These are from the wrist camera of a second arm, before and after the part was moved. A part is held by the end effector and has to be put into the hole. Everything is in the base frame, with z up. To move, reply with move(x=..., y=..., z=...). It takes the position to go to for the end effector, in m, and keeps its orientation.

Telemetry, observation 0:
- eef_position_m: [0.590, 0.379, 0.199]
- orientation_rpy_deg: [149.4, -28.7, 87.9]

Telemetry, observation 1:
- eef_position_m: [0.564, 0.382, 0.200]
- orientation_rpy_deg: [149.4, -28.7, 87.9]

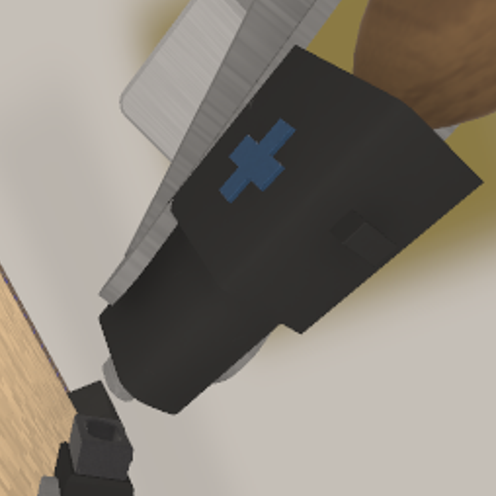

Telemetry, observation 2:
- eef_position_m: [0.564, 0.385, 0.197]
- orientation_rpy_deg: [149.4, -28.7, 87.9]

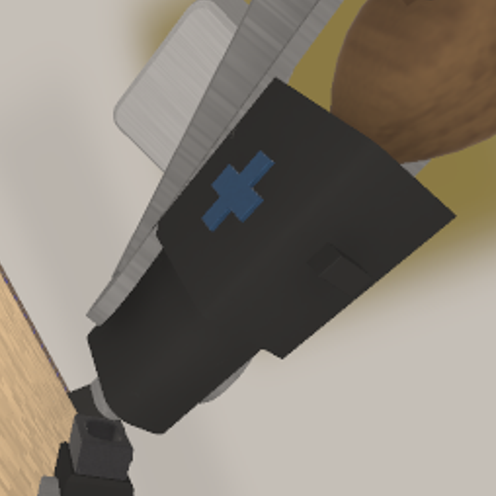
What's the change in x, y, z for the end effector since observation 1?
[0.000, 0.003, -0.003]

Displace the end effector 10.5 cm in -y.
move(x=0.564, y=0.280, z=0.197)

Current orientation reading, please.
[149.4, -28.7, 87.9]
